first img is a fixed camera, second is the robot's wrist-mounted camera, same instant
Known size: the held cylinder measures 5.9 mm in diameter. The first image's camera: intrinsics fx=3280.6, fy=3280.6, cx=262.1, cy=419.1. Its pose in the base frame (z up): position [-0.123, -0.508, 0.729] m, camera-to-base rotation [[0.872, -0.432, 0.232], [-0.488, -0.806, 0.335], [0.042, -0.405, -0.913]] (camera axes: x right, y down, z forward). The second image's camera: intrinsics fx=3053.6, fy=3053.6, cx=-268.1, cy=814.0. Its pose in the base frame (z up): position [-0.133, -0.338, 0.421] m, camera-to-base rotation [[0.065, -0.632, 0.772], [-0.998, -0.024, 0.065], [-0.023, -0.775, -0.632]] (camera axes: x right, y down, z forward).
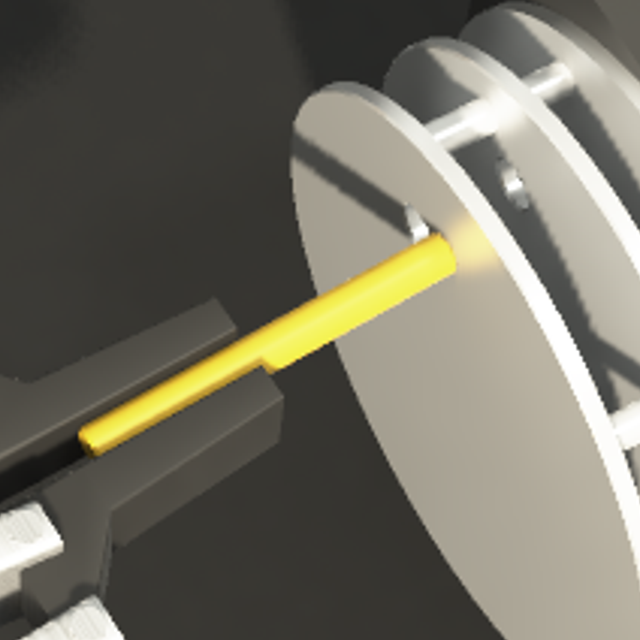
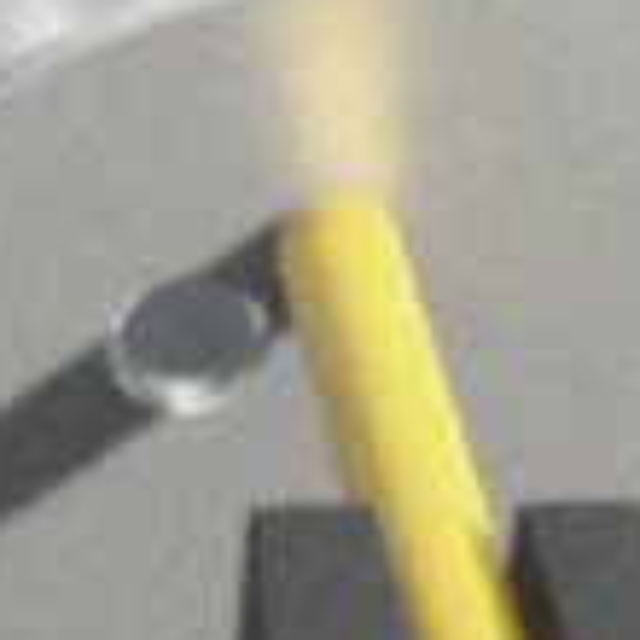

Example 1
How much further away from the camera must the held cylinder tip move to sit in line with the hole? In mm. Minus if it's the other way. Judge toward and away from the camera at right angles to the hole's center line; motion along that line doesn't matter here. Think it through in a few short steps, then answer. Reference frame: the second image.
The second image: tip at (334, 243), hole at (187, 345)
The first image: tip at (446, 251), hole at (417, 230)
Let g be the gap along the axis, d the offset away from the second image's camera, and s the offset to the right in the second image
s ≈ 8.1 mm
In the second image it looks -4.3 mm out along the axis: 0.51 g + 0.86 d - 0.04 s = -4.3
In the first image it looks -2.2 mm out along the axis: 0.95 g + 0.25 d - 0.16 s = -2.2
Solving: g = 0.3 mm, d = -4.8 mm
Final answer: +4.8
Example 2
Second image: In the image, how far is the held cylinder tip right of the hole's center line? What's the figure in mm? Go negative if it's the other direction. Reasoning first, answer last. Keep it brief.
Tip at (334, 243), hole at (187, 345)
Gap along the axis ≈ 0.3 mm
Pushed straight in, it lands at (334, 240)
Its miss has a component of 159.1 px right
Scale that way ≈ 19.62 px/mm
Offset = 159.1 / 19.62 = 8.1 mm
Final answer: +8.1
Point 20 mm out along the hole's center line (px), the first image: (287, 293)
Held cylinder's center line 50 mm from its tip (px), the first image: (121, 431)
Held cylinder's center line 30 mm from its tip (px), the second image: (431, 577)
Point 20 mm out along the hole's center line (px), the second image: (208, 561)
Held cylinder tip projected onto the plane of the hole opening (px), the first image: (447, 250)
